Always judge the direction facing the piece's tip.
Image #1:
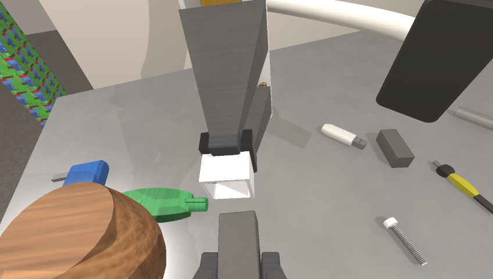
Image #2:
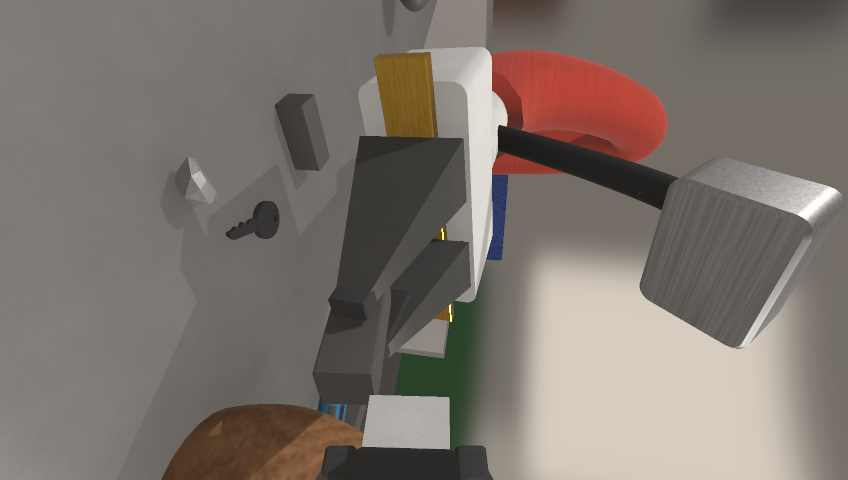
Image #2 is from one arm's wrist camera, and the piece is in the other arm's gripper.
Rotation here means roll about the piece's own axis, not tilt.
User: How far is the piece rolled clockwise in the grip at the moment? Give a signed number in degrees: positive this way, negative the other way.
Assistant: 6
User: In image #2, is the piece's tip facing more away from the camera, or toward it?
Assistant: Toward
